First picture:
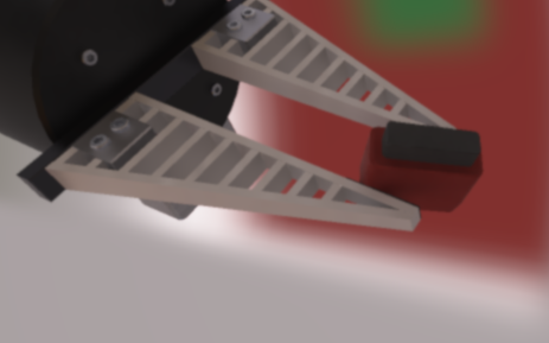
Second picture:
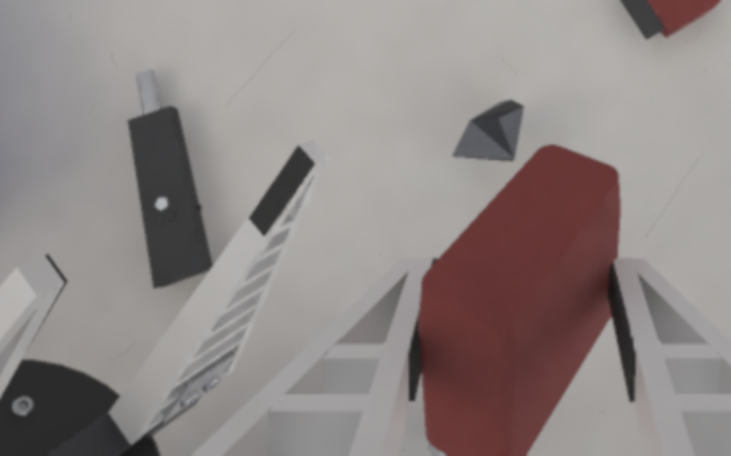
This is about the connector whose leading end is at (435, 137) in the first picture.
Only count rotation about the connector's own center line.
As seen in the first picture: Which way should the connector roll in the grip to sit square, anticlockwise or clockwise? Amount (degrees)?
31° clockwise
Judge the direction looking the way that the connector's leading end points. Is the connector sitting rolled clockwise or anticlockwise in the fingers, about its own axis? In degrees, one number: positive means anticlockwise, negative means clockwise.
-31
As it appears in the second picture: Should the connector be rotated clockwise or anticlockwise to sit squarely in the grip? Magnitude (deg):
31° anticlockwise
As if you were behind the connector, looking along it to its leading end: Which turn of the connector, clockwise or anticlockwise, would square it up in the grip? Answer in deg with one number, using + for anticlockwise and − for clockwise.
31
